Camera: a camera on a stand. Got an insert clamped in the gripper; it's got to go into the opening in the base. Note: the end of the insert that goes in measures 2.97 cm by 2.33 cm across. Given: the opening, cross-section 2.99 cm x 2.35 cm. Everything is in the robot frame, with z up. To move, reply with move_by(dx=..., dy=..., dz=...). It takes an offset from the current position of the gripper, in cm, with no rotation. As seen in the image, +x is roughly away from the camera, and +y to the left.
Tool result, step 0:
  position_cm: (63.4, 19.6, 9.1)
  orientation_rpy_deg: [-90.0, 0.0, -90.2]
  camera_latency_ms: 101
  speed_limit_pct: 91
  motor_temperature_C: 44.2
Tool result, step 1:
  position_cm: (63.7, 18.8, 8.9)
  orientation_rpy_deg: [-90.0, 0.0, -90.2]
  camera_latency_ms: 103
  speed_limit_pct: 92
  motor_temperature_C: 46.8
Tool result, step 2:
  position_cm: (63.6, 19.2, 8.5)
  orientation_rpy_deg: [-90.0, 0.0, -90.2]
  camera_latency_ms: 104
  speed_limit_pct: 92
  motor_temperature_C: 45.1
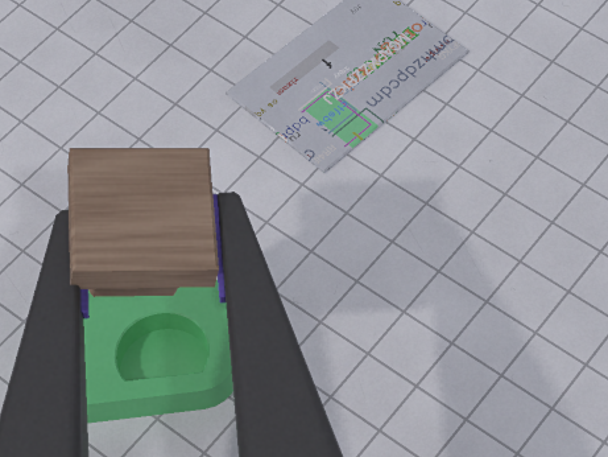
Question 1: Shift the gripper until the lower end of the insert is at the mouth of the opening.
move_by(dx=-0.1, dy=-0.5, dz=-4.7)

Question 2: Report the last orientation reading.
[-90.0, 0.0, -90.2]

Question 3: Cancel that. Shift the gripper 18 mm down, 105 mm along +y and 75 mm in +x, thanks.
move_by(dx=7.5, dy=10.5, dz=-1.8)
